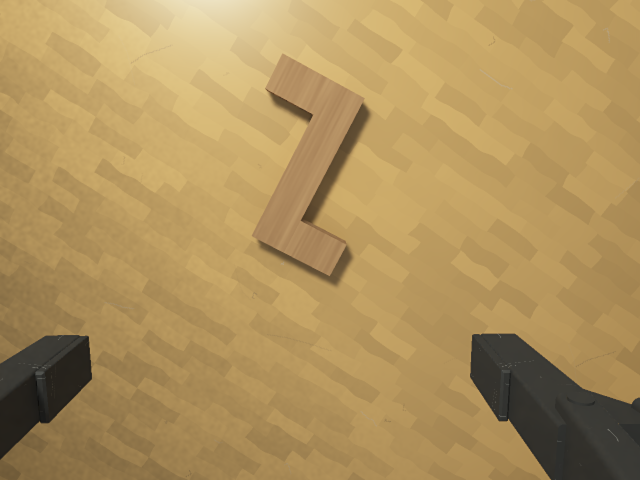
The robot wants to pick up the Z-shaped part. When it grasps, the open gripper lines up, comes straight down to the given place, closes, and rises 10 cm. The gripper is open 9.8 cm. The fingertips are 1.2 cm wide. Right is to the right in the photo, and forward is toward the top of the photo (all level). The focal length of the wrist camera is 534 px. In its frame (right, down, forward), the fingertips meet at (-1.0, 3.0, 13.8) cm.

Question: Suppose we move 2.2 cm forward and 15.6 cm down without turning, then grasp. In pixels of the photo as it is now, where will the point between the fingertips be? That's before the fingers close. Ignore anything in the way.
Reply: (300, 206)

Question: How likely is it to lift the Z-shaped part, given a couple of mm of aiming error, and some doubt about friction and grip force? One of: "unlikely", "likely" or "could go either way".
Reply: could go either way
